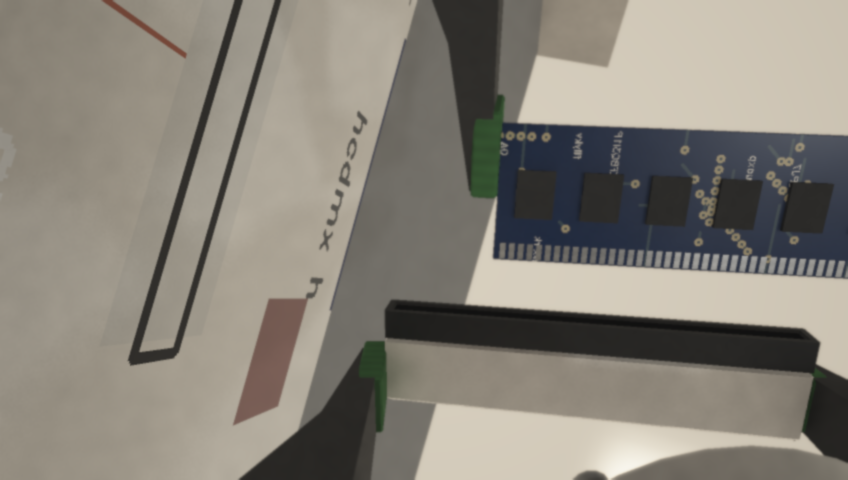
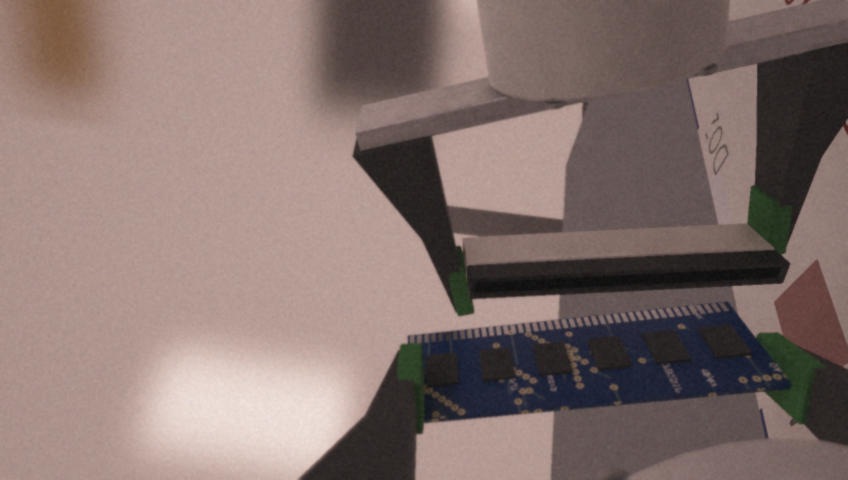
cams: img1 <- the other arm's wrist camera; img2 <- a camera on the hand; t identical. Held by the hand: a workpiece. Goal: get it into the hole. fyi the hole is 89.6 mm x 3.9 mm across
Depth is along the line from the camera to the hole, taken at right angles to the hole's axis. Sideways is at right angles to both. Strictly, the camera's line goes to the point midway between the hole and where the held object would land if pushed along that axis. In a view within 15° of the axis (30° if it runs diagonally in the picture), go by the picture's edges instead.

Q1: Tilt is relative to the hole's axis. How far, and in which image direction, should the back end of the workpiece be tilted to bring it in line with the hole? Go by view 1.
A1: 2° to the left
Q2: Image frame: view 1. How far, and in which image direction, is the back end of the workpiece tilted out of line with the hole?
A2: 2° to the right
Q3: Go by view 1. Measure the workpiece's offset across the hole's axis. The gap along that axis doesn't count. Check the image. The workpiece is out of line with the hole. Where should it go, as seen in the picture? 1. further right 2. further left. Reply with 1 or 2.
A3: 2
